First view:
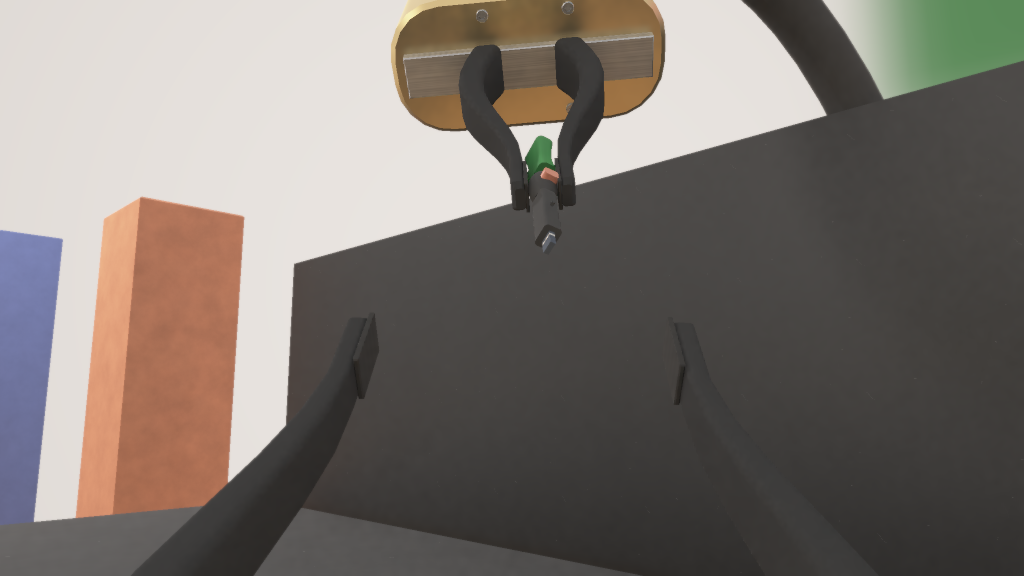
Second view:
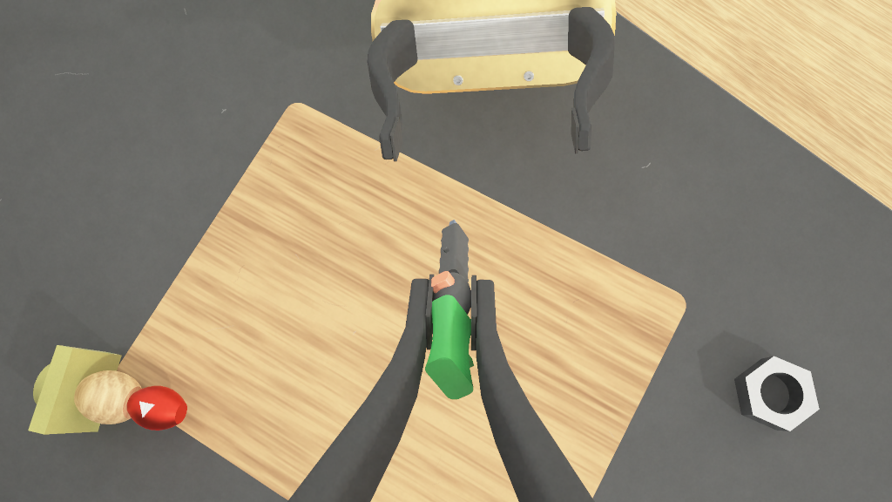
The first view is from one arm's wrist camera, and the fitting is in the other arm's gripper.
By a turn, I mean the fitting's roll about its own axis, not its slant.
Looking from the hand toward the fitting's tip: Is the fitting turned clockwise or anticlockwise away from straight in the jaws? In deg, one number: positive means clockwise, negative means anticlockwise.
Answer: -32
